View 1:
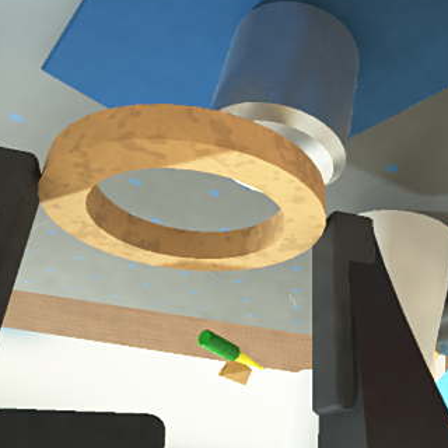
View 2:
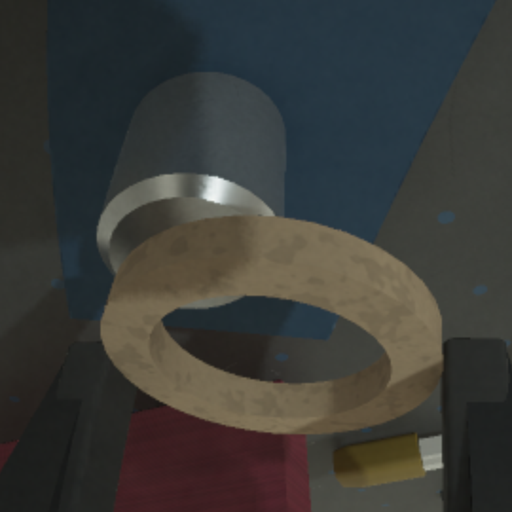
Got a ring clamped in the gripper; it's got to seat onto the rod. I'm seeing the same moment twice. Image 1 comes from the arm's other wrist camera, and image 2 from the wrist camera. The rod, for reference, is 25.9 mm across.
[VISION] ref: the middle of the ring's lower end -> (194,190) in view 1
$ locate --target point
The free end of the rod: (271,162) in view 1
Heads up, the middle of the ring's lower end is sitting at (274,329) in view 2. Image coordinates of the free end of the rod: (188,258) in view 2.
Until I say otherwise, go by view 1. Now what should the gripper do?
Tilt the ring's rear end 8° left, pivoting on its leading end. Move the ring 11 mm right and 4 mm away from the camera. Then guide it straight on.

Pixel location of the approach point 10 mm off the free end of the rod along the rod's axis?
(260,210)

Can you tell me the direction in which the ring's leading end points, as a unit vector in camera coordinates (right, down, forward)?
[0.00, -0.88, 0.47]

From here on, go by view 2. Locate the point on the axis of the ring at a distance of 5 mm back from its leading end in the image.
(269,365)

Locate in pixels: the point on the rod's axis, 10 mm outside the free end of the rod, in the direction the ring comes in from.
(181,319)

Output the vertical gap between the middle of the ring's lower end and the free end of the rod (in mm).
12 mm

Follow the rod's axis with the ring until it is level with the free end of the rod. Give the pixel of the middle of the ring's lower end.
(274,258)

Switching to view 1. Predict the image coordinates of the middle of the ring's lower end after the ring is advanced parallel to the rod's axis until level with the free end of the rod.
(212,132)
